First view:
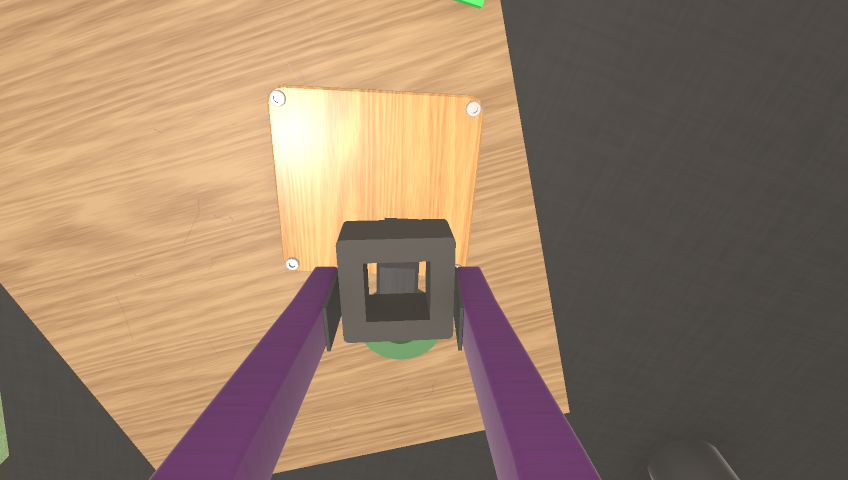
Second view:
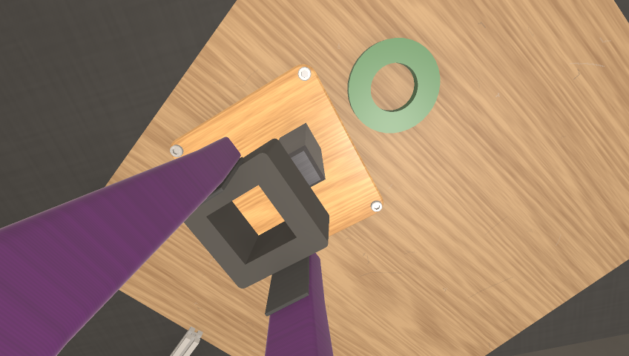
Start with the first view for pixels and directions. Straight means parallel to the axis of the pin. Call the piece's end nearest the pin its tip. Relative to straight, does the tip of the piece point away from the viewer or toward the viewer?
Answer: away

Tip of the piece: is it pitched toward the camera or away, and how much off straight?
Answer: Away, 4°

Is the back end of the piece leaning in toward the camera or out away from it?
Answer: toward

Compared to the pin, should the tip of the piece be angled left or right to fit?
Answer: Right.

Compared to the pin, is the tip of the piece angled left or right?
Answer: Left.

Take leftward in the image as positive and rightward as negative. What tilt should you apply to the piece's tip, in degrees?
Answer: -3°

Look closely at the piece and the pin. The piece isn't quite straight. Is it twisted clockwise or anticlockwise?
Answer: anticlockwise

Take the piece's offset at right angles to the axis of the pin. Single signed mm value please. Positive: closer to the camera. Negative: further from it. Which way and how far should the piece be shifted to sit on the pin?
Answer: -14.0
